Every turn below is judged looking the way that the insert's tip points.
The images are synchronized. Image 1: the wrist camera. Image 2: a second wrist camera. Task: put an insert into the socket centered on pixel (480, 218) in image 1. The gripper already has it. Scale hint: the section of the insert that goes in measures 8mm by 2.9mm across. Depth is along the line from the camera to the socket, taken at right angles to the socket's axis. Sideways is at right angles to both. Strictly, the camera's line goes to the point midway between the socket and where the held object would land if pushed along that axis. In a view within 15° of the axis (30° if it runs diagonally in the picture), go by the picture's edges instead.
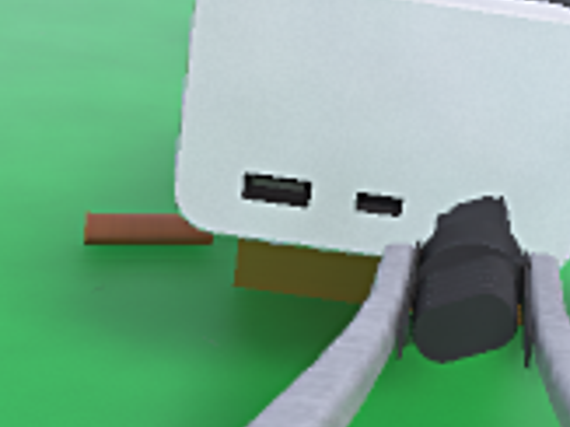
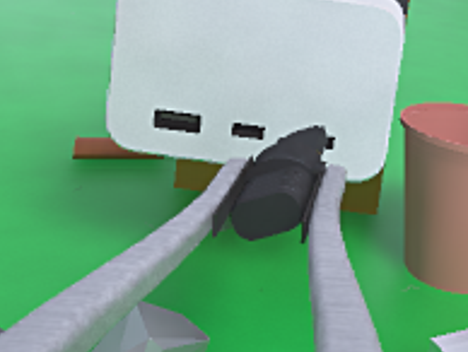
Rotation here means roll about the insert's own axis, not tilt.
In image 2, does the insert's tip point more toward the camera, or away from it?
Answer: away
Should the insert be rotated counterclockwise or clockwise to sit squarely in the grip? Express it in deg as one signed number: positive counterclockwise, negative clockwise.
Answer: -21
